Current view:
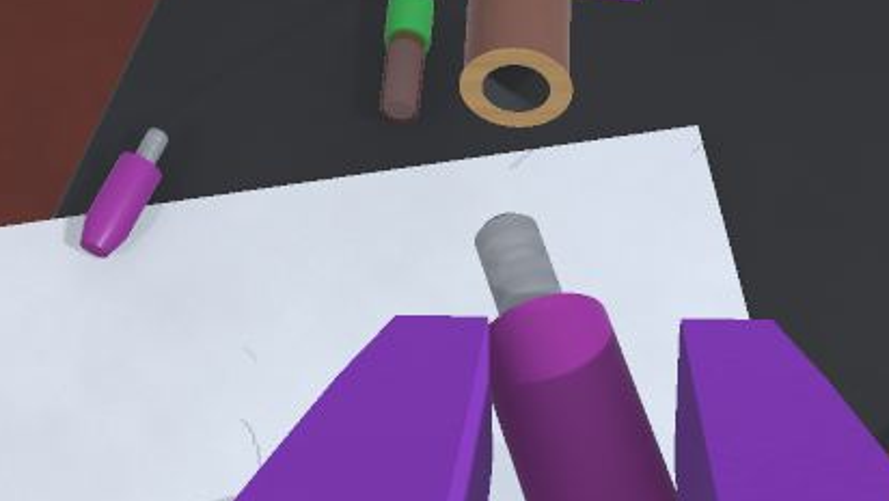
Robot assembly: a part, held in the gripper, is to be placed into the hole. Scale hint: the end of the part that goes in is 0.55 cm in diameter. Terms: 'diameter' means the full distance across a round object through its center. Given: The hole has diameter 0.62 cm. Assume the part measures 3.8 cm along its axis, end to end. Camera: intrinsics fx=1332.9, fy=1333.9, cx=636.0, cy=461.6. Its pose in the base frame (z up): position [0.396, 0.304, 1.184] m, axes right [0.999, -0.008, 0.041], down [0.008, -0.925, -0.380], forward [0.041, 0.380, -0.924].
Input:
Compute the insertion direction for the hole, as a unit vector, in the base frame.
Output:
[0.00, 1.00, -0.07]
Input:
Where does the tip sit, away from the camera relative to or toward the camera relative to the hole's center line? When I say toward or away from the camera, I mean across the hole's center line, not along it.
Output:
toward
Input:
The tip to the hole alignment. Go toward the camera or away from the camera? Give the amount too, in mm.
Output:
away, 1.8 mm
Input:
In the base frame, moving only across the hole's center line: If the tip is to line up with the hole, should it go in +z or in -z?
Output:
-z
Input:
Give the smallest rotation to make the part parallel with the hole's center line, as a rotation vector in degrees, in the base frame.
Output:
[0, -1, -18]
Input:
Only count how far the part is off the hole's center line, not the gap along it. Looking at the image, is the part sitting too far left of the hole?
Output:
Yes
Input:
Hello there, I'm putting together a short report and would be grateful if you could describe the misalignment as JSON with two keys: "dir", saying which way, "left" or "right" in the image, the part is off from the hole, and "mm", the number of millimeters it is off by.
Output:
{"dir": "left", "mm": 0.6}
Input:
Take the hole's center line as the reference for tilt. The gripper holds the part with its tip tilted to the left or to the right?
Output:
The tip is tilted to the left.
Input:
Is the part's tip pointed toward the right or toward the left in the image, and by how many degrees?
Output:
Toward the left, 18°
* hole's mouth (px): (516, 88)
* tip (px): (503, 227)
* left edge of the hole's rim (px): (481, 86)
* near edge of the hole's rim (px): (517, 64)
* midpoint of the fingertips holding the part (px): (584, 388)
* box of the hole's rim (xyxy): [481, 64, 550, 111]
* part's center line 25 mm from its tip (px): (596, 484)
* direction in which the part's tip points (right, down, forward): [-0.32, -0.86, 0.40]
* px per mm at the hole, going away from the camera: 7.6
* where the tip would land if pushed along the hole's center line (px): (509, 74)
